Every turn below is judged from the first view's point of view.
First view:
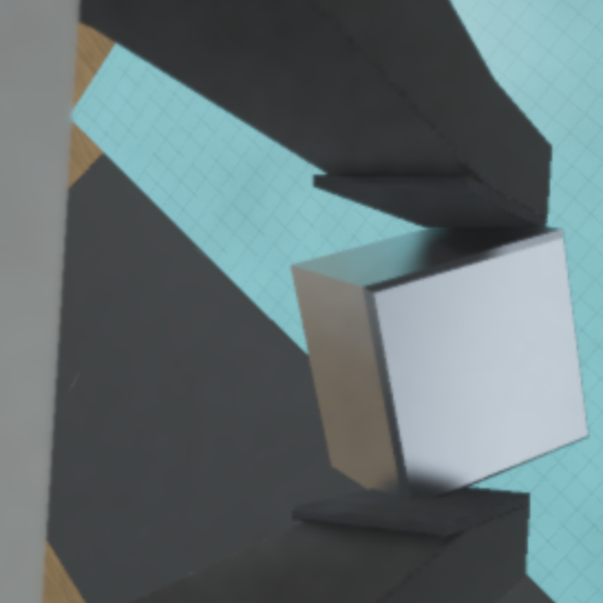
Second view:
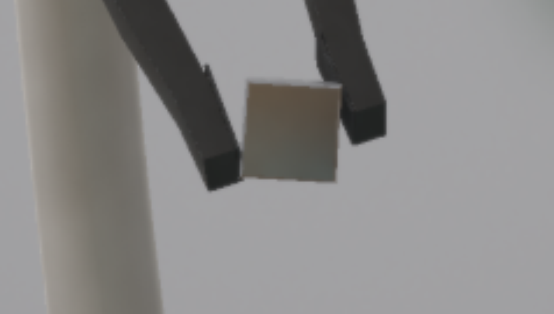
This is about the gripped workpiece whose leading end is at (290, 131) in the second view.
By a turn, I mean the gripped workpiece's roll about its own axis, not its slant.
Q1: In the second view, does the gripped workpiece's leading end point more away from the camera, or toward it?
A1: Toward
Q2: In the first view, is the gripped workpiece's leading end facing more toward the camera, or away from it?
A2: Away
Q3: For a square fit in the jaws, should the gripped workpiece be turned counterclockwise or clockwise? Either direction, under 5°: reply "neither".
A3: Clockwise
